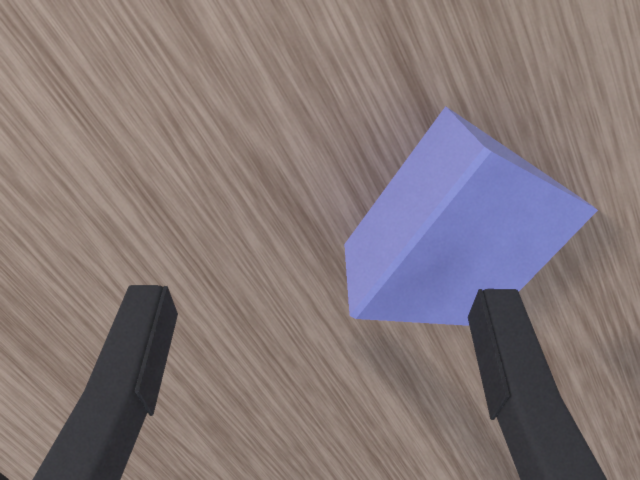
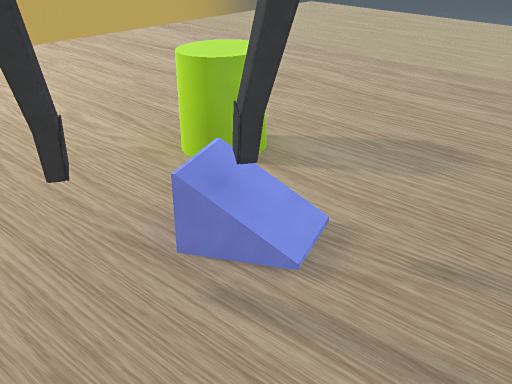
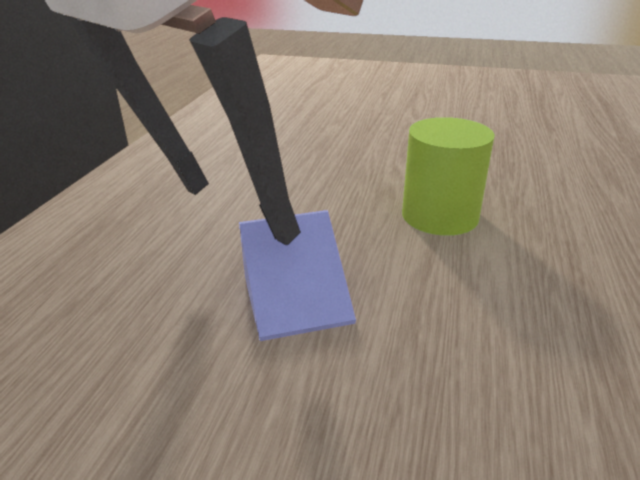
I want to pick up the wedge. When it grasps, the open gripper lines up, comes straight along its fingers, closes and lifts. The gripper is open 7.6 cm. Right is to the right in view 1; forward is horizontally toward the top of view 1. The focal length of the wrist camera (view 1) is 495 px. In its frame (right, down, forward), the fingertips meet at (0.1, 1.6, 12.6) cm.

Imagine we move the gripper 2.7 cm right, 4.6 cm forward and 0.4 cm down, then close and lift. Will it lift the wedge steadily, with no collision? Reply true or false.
false

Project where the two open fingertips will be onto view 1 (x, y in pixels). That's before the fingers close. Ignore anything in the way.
(271, 114) and (622, 117)

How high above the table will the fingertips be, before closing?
3.9 cm

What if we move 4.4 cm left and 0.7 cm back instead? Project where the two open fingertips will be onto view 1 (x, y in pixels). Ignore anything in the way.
(8, 322) and (298, 325)

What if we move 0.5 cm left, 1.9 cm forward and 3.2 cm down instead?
(178, 185) and (437, 188)

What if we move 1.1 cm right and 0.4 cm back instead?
(217, 314) and (512, 317)

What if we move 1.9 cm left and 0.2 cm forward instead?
(96, 294) and (396, 297)
